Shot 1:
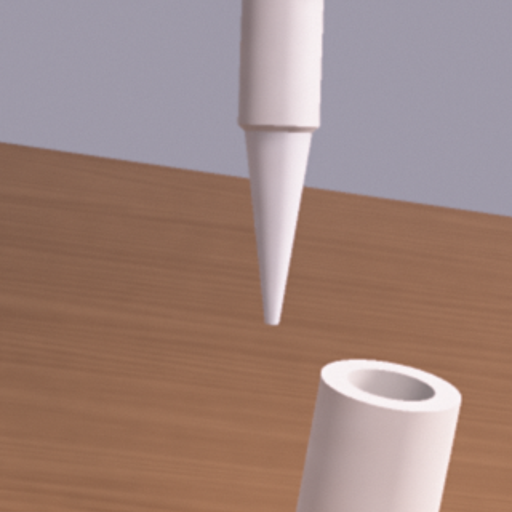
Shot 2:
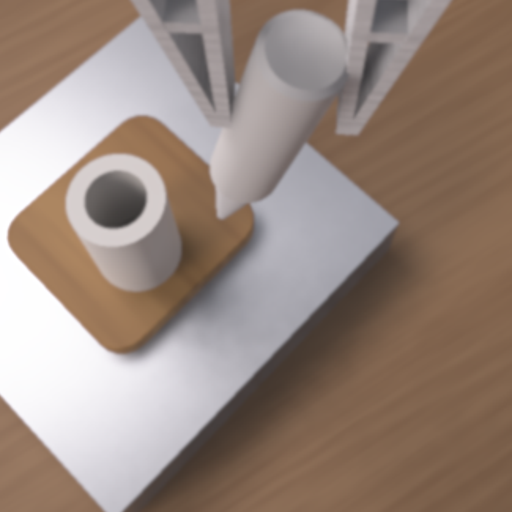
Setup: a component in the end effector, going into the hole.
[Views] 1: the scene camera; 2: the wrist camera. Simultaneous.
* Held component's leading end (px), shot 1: (271, 323)
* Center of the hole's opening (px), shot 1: (391, 384)
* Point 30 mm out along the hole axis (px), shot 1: (429, 185)
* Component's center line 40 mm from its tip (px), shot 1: (280, 62)
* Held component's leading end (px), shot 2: (222, 214)
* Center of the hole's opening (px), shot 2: (115, 199)
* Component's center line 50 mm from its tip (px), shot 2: (266, 129)
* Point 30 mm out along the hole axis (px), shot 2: (87, 137)
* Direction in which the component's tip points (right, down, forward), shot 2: [-0.19, 0.32, 0.93]
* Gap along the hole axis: 2.2 mm
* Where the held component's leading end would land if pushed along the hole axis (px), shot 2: (222, 217)
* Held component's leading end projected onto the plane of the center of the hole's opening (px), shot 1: (269, 337)
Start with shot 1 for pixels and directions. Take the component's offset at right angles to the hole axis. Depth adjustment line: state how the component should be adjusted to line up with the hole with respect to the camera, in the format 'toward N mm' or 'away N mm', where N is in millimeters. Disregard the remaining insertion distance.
toward 12.3 mm
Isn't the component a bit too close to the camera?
No
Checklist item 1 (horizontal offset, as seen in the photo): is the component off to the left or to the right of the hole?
Left
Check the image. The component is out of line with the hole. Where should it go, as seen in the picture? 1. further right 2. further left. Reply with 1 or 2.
1
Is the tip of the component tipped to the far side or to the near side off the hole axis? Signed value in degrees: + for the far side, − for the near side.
-9
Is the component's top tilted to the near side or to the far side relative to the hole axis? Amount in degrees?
Far side, 9°
